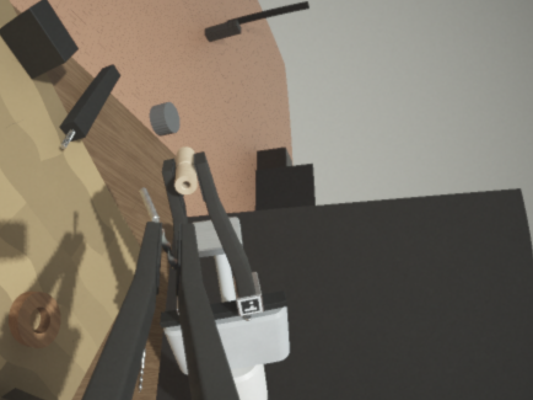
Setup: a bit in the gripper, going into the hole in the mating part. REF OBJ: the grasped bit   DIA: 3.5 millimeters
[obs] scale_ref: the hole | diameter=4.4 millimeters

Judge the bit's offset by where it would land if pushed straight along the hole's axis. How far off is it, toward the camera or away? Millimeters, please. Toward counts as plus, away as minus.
+1.9 mm
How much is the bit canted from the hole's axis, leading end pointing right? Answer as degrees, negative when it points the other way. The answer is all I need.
-19
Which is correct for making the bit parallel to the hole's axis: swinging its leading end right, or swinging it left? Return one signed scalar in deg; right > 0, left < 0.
19
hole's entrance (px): (186, 185)
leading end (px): (143, 190)
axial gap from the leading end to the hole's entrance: 0.0106 m
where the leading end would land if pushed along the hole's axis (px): (145, 179)
